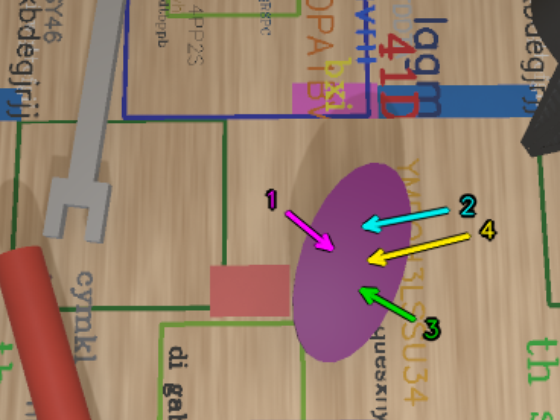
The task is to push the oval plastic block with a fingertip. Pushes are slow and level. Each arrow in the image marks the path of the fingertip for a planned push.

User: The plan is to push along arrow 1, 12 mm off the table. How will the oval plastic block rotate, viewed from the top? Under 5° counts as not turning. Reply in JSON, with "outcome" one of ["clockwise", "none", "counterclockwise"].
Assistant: {"outcome": "none"}
